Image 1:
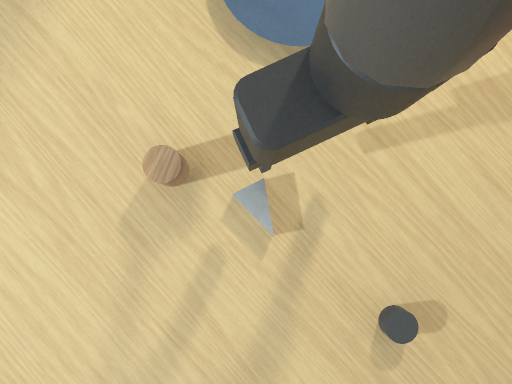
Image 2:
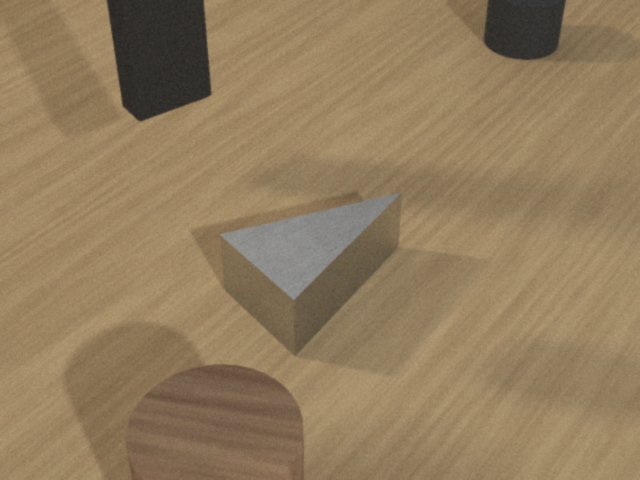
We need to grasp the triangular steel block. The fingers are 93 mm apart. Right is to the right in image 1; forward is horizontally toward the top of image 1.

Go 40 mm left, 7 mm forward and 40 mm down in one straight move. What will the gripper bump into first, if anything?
Nothing
